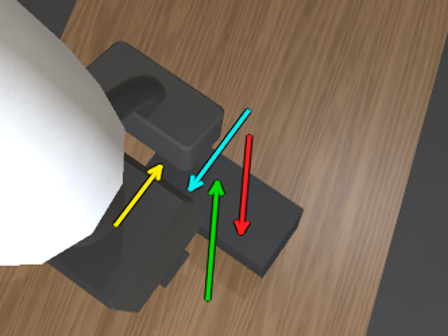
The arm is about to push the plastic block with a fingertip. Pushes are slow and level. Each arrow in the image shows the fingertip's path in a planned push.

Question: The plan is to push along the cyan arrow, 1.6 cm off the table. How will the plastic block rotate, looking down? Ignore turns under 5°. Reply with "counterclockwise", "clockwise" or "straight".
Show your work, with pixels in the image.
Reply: The push goes from (248, 111) to (190, 188).
In the image, it goes mostly down.
The center of mass is at (222, 205). Projected to the push's height, it's at (223, 210).
The push's line passes left of the center of mass.
Pushing down, left of the center of mass, turns it counterclockwise.
Answer: counterclockwise
